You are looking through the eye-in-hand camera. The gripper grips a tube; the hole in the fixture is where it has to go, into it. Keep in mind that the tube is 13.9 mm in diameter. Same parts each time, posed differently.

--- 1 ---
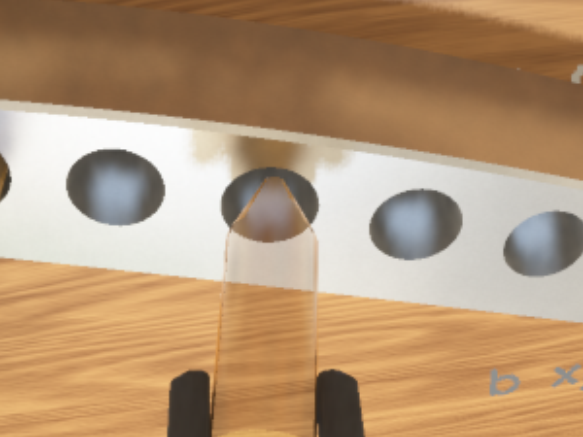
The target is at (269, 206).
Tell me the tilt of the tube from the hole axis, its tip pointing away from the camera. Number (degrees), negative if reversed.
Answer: -6.6
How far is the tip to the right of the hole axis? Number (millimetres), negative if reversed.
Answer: 0.9
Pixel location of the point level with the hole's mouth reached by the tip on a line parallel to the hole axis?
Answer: (274, 182)

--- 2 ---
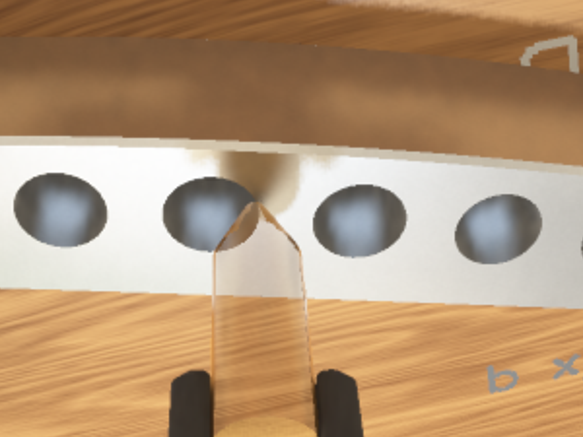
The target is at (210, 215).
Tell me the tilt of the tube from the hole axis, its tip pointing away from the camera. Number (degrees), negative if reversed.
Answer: 0.0
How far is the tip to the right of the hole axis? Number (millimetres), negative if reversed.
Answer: 7.5
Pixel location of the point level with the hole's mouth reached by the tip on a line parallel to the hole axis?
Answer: (254, 205)

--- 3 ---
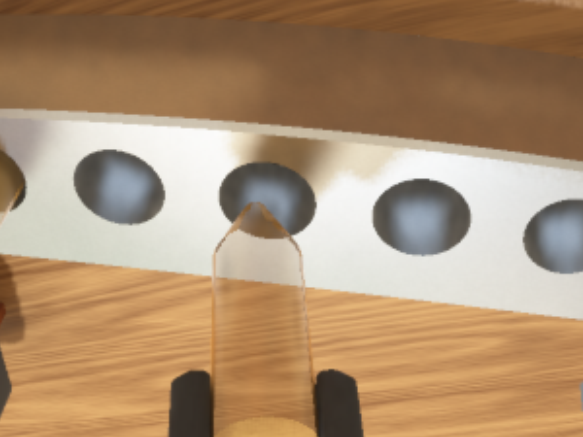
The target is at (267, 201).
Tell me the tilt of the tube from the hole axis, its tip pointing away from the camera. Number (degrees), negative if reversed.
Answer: 2.8
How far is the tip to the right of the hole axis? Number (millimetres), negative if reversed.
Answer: -1.6
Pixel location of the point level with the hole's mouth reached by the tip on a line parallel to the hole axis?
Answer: (255, 206)

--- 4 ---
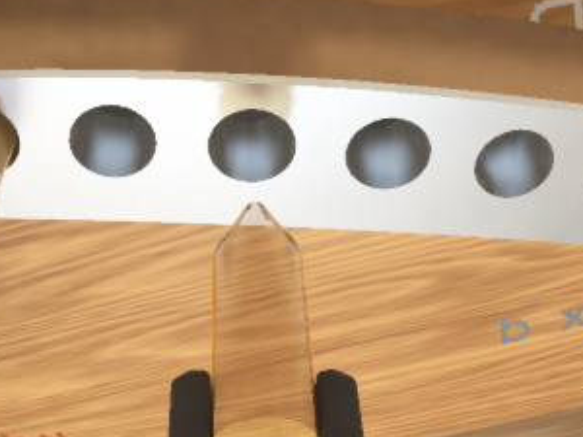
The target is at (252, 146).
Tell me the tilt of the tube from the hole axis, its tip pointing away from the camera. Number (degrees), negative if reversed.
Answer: 0.0
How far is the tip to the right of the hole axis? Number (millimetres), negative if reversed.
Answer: 0.0
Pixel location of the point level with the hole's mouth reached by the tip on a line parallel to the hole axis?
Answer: (252, 146)

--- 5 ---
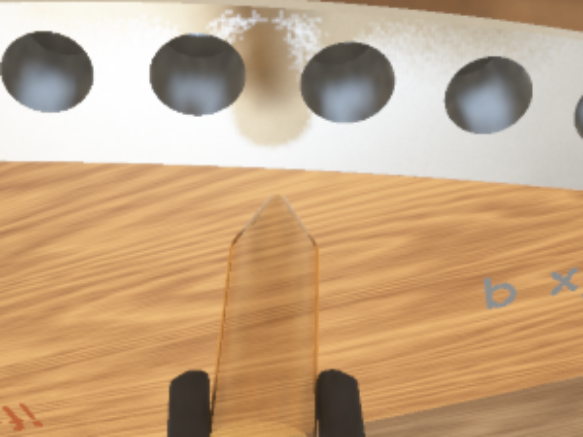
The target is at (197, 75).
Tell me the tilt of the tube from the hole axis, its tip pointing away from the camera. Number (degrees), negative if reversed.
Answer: -1.6
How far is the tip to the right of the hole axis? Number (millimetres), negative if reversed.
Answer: 12.9
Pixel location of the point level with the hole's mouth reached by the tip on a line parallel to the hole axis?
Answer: (273, 147)

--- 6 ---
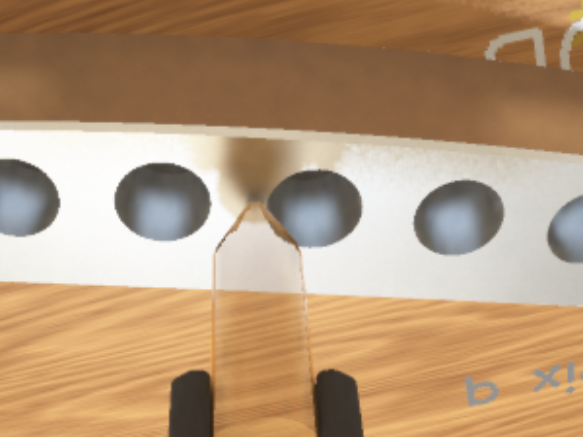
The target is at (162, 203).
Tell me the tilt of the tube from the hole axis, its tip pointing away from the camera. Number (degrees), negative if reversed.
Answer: -3.1
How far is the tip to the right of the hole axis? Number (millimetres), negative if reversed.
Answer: 15.5
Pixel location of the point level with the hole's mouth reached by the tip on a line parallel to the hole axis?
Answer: (254, 204)

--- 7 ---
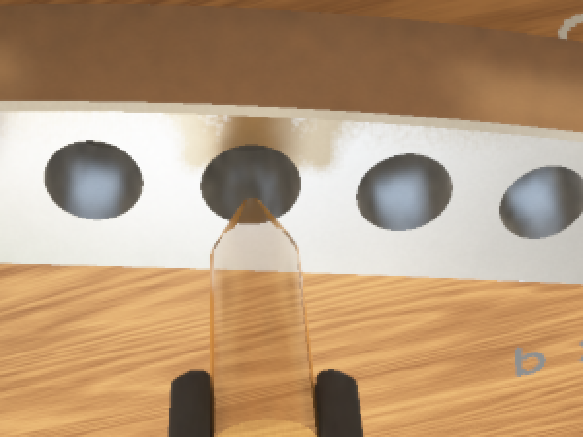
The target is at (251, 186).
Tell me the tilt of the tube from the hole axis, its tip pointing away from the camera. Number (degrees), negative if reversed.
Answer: -0.8
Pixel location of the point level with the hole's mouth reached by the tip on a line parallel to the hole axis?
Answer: (251, 205)

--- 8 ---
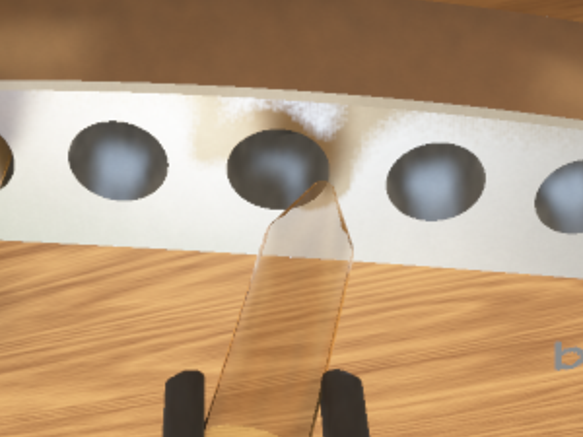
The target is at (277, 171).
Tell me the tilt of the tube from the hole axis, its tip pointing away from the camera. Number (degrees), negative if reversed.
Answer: -6.0
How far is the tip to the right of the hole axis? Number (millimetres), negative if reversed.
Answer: 7.3
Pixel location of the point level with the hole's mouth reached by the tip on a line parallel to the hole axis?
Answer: (323, 186)
